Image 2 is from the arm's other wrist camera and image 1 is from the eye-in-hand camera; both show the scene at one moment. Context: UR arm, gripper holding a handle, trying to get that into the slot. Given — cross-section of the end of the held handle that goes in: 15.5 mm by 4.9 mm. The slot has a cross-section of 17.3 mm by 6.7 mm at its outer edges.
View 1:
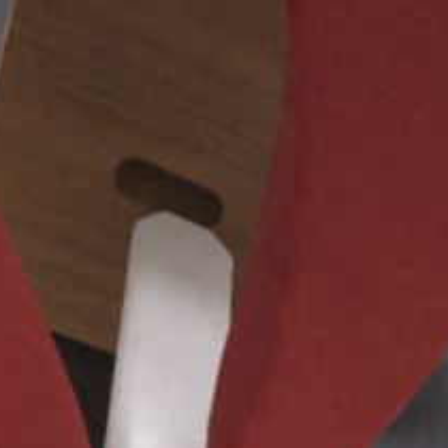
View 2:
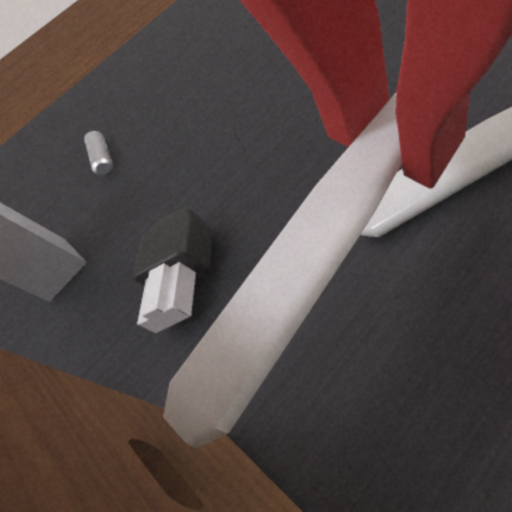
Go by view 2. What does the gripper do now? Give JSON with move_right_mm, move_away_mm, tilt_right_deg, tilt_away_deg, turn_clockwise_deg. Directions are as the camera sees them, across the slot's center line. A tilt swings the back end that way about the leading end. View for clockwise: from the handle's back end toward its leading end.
{"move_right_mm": 1.5, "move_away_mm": -3.3, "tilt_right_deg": 0, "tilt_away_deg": 0, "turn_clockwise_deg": -1}
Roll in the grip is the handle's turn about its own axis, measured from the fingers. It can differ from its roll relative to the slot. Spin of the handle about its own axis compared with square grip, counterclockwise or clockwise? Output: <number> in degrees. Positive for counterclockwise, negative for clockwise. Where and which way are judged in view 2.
-26
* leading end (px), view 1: (185, 229)
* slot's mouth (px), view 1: (169, 194)
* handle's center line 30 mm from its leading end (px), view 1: (171, 377)
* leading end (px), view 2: (180, 431)
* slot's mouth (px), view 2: (164, 472)
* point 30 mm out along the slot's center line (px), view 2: (291, 289)
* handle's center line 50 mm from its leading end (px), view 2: (360, 176)
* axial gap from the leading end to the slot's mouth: 0.004 m
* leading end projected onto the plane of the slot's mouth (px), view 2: (160, 460)
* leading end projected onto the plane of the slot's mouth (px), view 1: (186, 210)
